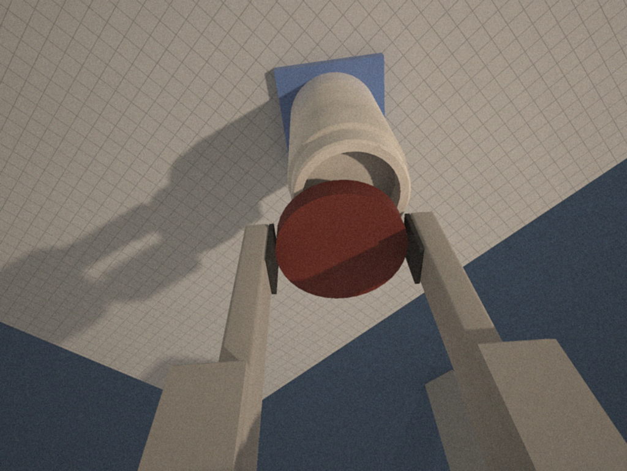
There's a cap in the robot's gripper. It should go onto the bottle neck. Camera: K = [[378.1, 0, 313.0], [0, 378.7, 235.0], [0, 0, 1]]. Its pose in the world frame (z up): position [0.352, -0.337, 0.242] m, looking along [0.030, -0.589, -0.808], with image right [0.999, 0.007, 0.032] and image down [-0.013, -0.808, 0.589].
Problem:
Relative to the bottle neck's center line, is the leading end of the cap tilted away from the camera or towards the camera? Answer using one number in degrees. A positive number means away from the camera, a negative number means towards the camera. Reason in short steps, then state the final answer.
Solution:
Leading end at [339, 235]
10 mm back along its center line: [341, 249]
If it were straight, that would be at [341, 249]
The difference has a component of 0.0 px away from the camera
At about 1.87 px/mm, that's 0.0 / 1.87 = 0.0 mm
Its tail end leans asin(0.0 / 10) = 0° that way
Final answer: 0
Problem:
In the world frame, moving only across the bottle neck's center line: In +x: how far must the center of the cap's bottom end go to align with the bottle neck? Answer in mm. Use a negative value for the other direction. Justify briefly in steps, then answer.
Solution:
Move right ≈ 7.9 mm, along [0.98, 0.20, 0.00]
Move away from the camera ≈ -16.8 mm, along [0.20, -0.98, 0.00]
x: 7.9 × 0.98 + -16.8 × 0.2 = 4.4 mm
Final answer: +4.4
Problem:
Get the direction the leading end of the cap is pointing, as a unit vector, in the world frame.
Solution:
[0.00, 0.00, -1.00]
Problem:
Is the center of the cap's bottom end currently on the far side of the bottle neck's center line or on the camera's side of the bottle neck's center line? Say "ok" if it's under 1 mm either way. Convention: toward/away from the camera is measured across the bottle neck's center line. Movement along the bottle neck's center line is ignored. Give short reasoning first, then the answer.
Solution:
Leading end at [339, 235], bottle neck at [351, 197]
Gap along the axis ≈ 1.5 mm
Pushed straight on, it lands at [339, 233]
Its miss has a component of 32.7 px away from the camera
Scale that way ≈ 1.94 px/mm
Offset = 32.7 / 1.94 = 16.9 mm
Final answer: Far side
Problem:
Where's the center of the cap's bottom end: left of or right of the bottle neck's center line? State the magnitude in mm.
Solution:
Left, 7.9 mm
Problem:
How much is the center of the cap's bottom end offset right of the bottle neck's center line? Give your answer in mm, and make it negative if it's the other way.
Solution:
-7.9
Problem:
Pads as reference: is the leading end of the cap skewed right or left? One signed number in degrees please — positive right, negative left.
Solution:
0
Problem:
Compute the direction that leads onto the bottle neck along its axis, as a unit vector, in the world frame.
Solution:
[0.00, 0.00, -1.00]
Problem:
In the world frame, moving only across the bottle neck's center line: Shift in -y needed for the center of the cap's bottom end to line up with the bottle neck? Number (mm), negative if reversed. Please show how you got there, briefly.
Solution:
Move right ≈ 7.9 mm, along [0.98, 0.20, 0.00]
Move away from the camera ≈ -16.8 mm, along [0.20, -0.98, 0.00]
y: 7.9 × 0.2 + -16.8 × -0.98 = 18.0 mm
Final answer: -18.0
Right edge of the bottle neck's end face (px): [408, 186]
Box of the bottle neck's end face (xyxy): [293, 142, 408, 243]
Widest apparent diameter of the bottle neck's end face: 116 px
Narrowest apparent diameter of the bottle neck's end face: 99 px
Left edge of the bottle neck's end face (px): [295, 208]
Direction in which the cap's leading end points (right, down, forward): [-0.03, -0.59, 0.81]
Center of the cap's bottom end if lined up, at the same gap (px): [351, 199]
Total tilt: 0 deg
